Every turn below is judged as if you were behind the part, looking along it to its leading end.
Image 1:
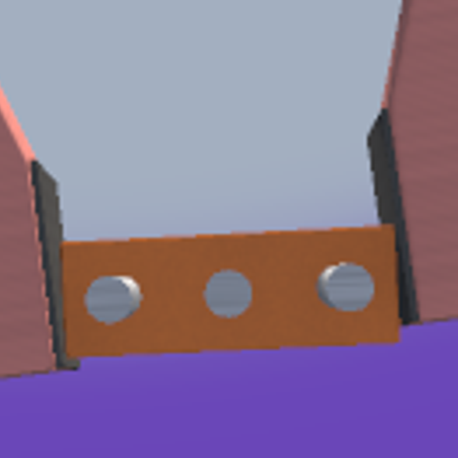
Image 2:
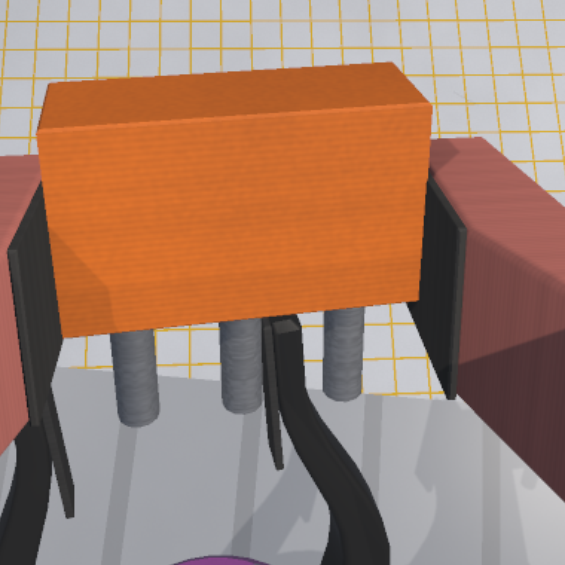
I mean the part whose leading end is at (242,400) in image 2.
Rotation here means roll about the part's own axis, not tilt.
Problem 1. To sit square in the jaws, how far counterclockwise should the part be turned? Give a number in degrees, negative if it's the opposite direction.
-5
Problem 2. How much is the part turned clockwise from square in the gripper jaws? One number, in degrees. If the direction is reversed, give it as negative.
-5
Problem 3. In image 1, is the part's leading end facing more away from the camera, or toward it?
toward
